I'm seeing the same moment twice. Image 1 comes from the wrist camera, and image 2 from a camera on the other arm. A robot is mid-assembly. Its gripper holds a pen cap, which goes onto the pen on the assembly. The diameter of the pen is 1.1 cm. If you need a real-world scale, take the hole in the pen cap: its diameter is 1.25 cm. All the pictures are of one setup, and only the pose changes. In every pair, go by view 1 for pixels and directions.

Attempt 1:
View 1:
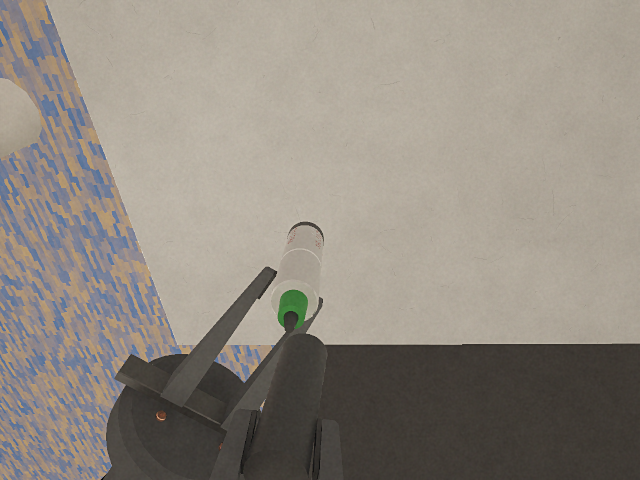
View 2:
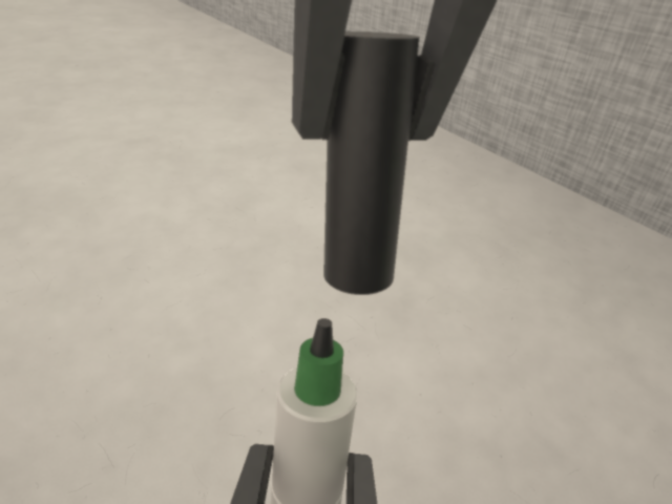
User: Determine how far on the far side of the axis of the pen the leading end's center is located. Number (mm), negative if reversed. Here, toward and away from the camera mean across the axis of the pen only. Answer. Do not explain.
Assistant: 0.8

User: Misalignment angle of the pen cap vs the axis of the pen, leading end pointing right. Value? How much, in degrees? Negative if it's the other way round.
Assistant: 4

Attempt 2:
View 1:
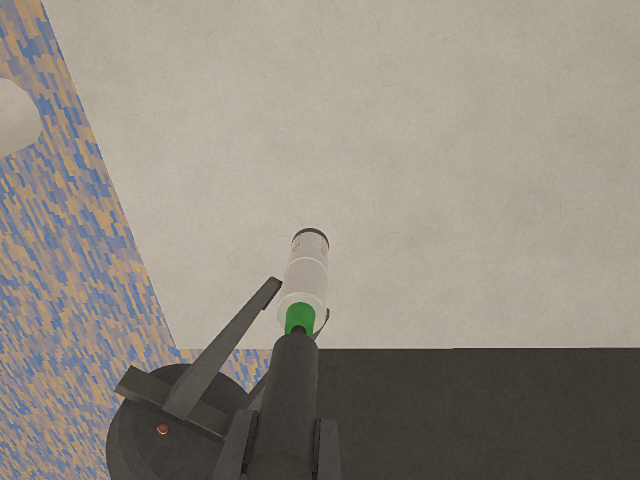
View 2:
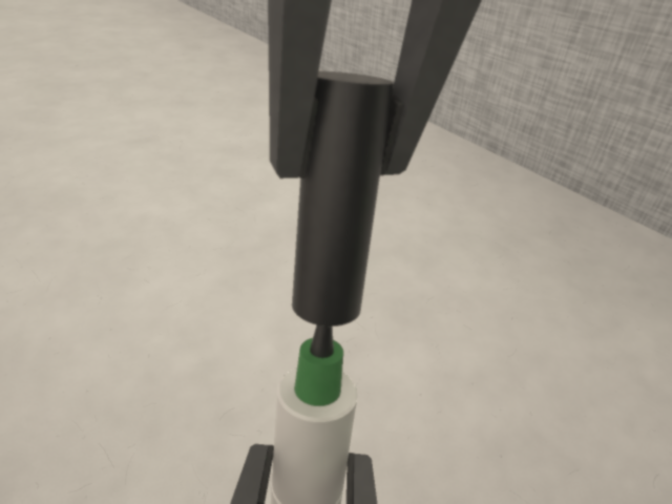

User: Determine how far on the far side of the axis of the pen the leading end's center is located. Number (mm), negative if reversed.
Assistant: 0.0

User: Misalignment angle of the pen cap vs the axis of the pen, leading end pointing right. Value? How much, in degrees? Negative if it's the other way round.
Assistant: 0

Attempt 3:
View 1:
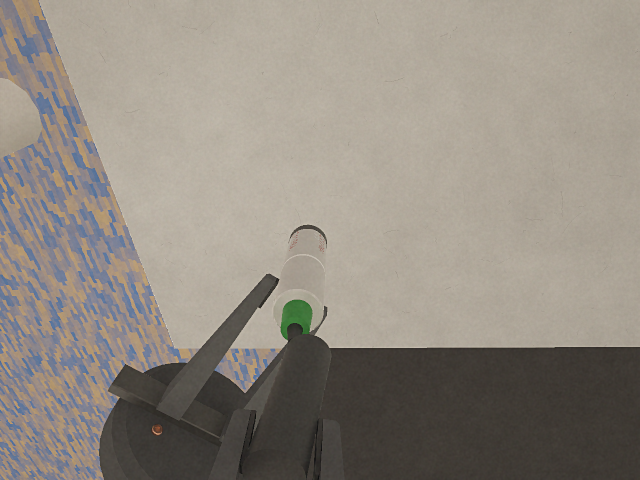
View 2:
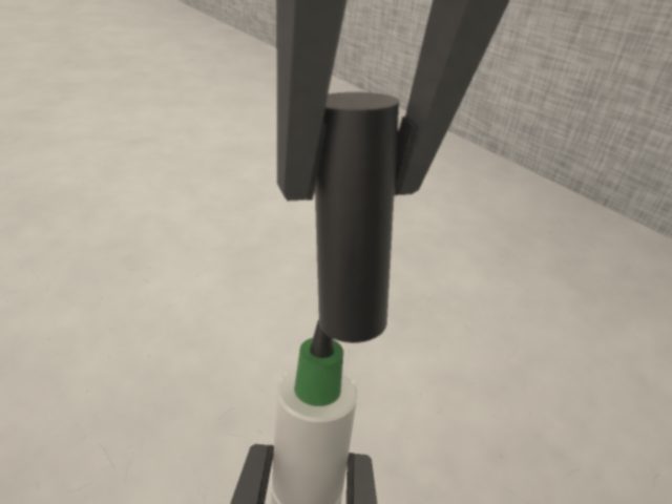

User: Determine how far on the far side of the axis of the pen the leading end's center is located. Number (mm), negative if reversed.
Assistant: 2.7

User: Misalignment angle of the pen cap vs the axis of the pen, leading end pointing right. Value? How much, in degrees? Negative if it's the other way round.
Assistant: 7

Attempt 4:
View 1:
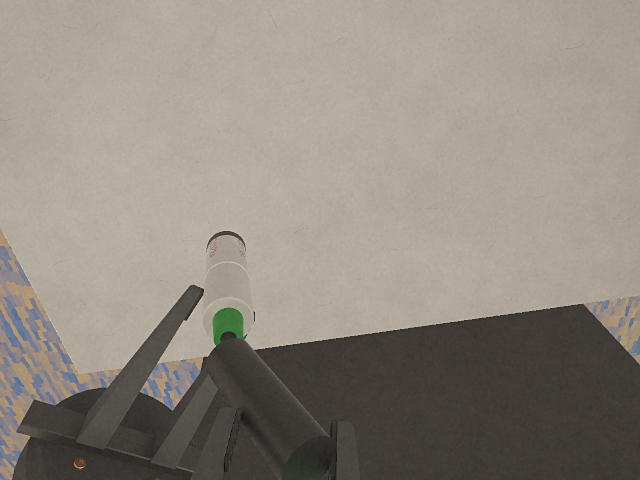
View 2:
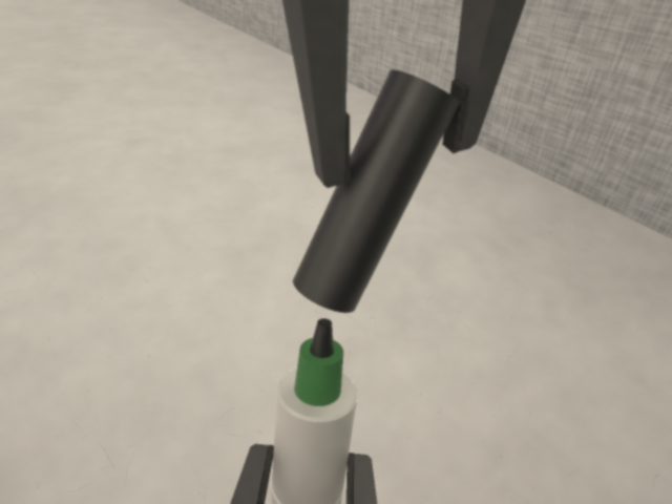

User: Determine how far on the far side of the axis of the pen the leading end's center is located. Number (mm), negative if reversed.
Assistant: -1.5

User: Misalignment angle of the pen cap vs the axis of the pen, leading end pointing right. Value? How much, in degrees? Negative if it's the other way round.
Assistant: -22

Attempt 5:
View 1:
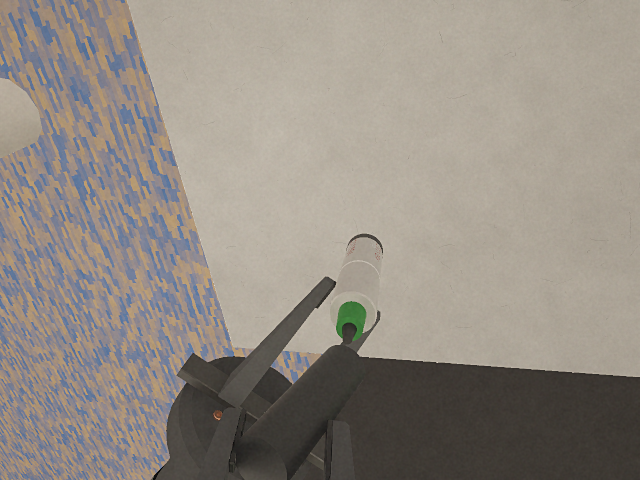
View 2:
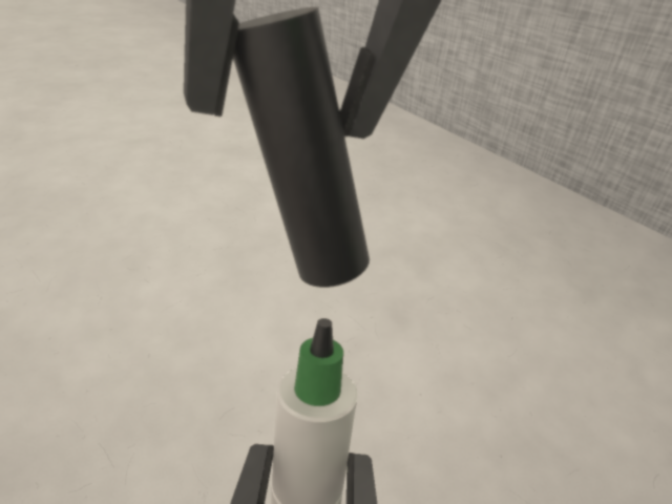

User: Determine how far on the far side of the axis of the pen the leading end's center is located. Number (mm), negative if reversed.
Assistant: 0.5

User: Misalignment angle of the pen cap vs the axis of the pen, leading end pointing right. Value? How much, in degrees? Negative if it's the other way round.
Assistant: 18
